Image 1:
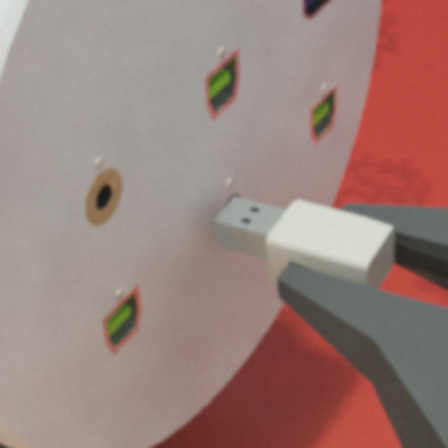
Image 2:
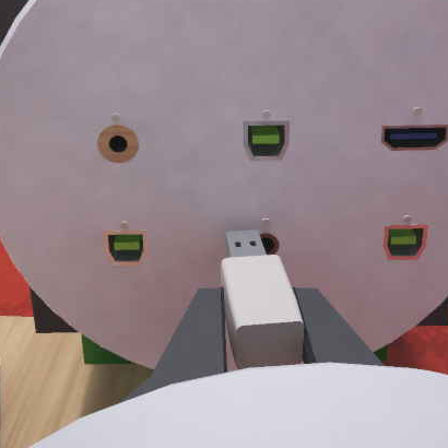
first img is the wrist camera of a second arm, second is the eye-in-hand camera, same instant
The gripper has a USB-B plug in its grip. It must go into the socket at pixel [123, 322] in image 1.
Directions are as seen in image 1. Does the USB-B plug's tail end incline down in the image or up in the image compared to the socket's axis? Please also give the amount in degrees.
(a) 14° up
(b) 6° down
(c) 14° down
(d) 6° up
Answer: d

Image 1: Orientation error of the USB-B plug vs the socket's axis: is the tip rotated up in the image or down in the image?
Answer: Down

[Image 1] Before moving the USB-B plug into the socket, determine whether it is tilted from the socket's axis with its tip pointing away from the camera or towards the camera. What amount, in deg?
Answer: 2° towards

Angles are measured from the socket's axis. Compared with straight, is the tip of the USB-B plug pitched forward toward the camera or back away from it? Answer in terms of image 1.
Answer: The tip is pitched forward toward the camera.

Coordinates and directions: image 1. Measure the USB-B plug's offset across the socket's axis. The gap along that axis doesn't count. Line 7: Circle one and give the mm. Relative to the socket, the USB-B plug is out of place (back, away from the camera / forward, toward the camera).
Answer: Back, away from the camera, 16.7 mm

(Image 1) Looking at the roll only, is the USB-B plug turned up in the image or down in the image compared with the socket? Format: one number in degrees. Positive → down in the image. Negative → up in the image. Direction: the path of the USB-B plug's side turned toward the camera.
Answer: -1
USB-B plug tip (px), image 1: [224, 223]
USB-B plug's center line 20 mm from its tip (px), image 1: [320, 249]
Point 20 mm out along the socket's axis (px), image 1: [215, 363]
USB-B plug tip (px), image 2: [241, 243]
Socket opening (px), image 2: [126, 248]
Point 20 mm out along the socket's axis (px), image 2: [111, 307]
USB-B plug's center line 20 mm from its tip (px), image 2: [257, 300]
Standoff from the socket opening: 2.9 mm
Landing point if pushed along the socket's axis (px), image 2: [240, 236]
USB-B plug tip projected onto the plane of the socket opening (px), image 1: [212, 218]

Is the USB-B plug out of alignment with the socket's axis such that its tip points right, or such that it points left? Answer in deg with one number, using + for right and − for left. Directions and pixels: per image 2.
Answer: -6

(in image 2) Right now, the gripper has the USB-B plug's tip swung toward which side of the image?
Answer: Left
